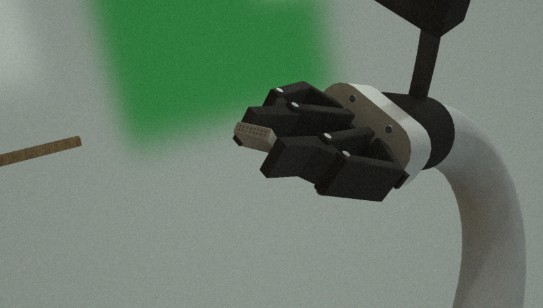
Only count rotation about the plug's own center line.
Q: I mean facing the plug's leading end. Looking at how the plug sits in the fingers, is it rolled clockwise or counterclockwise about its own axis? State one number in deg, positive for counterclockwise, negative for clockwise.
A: 31.8
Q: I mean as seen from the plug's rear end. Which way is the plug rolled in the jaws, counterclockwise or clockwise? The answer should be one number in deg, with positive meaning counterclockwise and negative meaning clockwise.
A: -31.8
